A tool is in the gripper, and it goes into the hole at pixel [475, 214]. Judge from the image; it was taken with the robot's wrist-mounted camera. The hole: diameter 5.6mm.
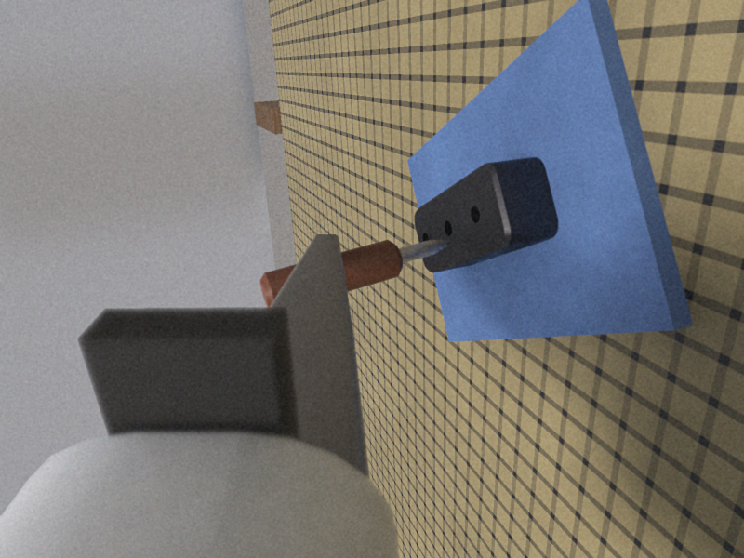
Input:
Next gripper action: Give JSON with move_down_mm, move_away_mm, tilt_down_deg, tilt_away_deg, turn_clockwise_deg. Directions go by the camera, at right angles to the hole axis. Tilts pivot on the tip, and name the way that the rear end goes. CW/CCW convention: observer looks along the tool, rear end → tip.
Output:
{"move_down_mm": -7.6, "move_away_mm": -14.3, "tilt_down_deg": -5, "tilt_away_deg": -3, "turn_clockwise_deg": 0}
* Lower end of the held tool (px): (452, 241)
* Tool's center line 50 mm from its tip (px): (316, 279)
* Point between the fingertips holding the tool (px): (328, 270)
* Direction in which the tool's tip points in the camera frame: [0.92, -0.27, 0.28]
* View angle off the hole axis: 59°
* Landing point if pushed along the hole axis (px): (457, 240)
